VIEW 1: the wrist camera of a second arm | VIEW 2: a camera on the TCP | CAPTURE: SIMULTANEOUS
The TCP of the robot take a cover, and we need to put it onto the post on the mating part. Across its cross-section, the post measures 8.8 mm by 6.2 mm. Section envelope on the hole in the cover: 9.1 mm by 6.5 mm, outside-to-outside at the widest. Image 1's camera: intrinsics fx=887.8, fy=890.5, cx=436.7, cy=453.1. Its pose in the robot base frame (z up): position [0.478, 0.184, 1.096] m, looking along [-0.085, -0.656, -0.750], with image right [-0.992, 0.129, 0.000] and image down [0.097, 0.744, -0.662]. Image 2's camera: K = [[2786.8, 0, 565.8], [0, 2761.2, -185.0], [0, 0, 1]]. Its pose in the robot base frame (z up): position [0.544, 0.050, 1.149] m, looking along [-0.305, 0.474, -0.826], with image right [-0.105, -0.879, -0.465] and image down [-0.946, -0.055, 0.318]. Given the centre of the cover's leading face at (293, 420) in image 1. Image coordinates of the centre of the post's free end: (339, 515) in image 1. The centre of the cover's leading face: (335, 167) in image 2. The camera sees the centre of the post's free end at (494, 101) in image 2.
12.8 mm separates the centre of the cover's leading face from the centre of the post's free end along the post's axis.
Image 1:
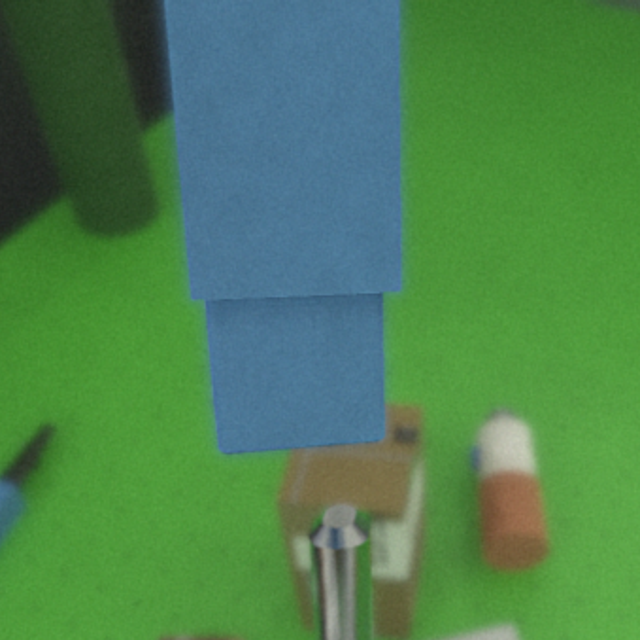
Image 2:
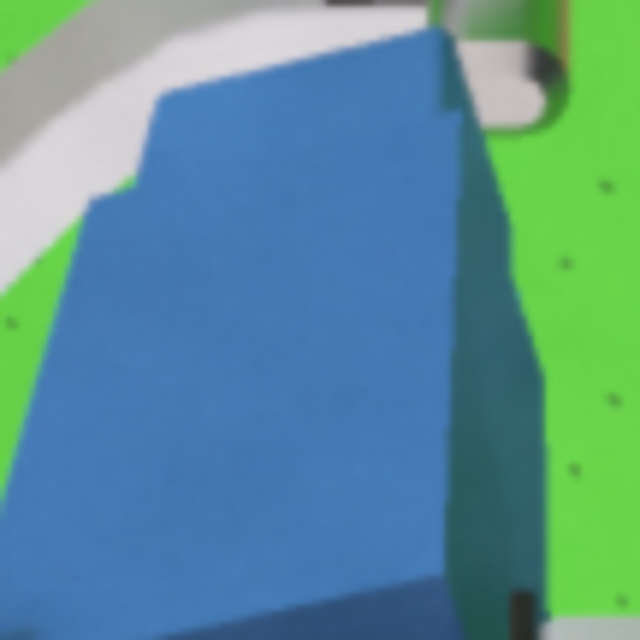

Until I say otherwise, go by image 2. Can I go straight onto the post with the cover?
No. Twist the cover 15.1° clockwise, as seen from its tail end. Move the cover 8.2 mm right and 1.8 mm away from the camera. Then push it straight on.
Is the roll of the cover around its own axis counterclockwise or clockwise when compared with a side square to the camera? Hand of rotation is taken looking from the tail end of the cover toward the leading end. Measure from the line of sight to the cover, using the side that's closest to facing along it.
Counterclockwise
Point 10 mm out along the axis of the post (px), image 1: (335, 421)
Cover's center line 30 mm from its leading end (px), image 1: (273, 43)
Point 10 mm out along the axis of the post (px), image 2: (489, 186)
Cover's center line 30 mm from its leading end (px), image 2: (293, 508)
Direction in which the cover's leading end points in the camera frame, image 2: [-0.02, -0.37, 0.93]
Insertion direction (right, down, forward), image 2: [0.00, -0.36, 0.93]
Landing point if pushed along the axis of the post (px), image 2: (353, 58)
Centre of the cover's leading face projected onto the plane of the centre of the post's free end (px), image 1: (301, 551)
